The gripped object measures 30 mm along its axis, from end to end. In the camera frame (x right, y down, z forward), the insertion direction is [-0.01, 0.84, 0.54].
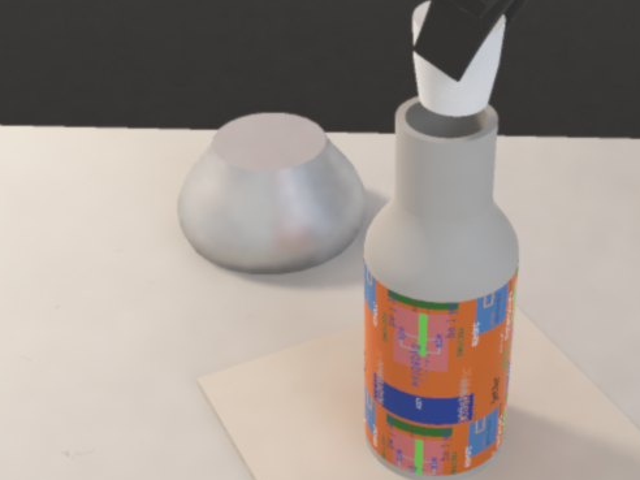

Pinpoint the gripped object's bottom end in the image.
x=453, y=98

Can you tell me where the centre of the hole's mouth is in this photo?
x=446, y=117

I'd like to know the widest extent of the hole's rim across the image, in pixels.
83 px

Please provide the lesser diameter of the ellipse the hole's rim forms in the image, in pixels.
41 px

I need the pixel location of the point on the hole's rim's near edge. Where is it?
x=445, y=138

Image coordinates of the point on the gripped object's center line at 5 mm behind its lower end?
x=454, y=85

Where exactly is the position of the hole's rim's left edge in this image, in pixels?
x=405, y=115

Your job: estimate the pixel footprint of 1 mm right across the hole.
3.0

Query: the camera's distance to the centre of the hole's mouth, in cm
39.4 cm

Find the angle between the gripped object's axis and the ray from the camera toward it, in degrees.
60 degrees

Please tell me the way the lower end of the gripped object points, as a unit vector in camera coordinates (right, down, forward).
[-0.03, 0.83, 0.56]

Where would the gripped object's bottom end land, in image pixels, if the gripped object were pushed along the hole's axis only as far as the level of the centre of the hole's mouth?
x=452, y=119

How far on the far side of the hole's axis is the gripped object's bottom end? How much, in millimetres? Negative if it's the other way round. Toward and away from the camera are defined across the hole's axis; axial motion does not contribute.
-1

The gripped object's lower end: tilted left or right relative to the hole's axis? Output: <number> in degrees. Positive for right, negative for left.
-1
